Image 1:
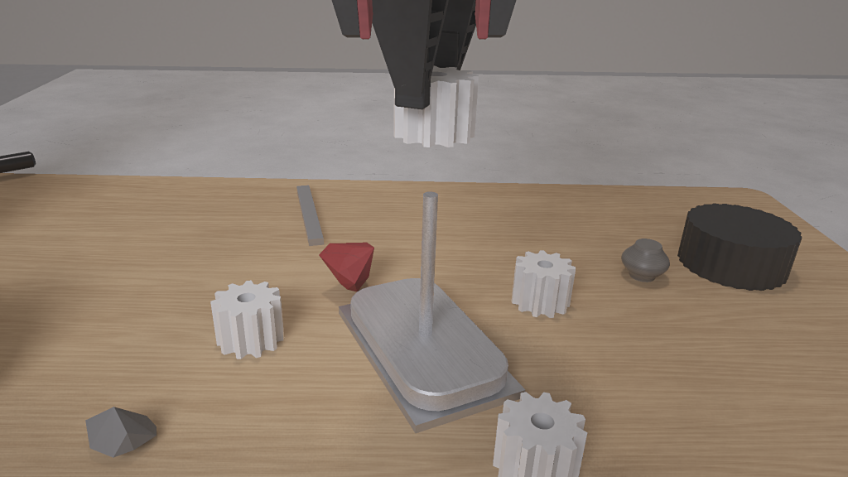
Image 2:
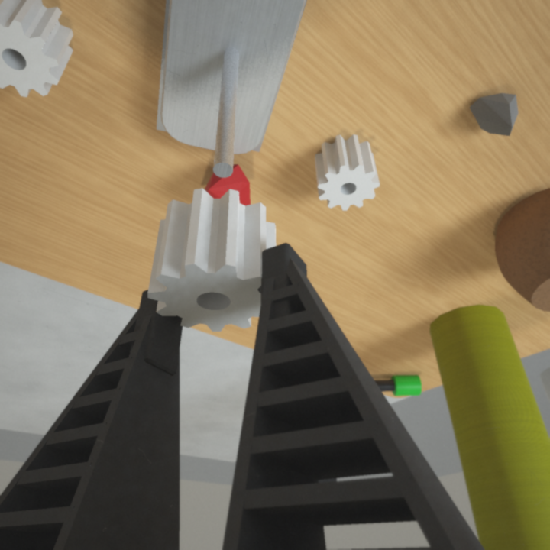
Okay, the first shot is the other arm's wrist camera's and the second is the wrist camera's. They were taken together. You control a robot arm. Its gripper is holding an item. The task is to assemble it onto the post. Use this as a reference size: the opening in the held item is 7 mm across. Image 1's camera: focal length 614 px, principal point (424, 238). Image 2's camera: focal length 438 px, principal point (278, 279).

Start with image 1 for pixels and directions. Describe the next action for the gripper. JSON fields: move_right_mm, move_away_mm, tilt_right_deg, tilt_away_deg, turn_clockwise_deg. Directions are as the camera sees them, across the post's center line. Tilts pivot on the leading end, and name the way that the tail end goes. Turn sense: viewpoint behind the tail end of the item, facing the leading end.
{"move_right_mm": -0.3, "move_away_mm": 0.5, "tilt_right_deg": 0, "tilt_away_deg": 0, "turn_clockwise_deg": 0}
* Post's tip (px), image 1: (430, 194)
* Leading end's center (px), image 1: (434, 135)
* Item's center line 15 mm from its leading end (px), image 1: (435, 88)
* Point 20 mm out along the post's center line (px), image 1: (432, 137)
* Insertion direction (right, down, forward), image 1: [-0.03, 0.89, 0.45]
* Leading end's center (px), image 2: (218, 229)
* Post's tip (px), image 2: (223, 170)
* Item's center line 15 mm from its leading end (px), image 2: (214, 283)
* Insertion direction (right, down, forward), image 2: [-0.02, -0.82, 0.57]
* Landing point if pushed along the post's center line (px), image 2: (223, 168)
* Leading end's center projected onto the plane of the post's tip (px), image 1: (431, 195)
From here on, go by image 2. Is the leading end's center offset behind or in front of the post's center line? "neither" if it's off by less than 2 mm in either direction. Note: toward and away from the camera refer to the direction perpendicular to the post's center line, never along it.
neither
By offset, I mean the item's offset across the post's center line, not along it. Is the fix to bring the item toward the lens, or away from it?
Away from the lens, 0.6 mm.
